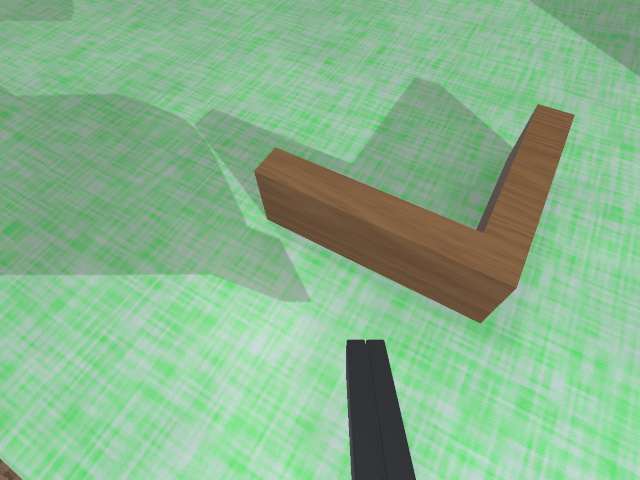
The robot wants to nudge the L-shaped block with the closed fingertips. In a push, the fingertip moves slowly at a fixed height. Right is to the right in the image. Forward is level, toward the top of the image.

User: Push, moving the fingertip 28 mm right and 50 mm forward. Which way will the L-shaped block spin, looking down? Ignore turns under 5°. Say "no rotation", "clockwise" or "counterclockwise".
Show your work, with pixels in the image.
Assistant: The push goes from [364, 356] to [428, 227].
In the image, it goes mostly up.
The center of mass is at [437, 215]. Projected to the push's height, it's at [441, 205].
The push's line passes through the center of mass.
Pushing up, through the center of mass, slides it with almost no turn.
Answer: no rotation

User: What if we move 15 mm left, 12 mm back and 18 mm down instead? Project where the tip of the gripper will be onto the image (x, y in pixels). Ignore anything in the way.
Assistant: [320, 404]

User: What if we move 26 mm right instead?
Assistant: [445, 355]

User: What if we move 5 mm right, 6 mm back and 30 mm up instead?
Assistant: [396, 350]

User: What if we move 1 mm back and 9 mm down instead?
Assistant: [362, 366]
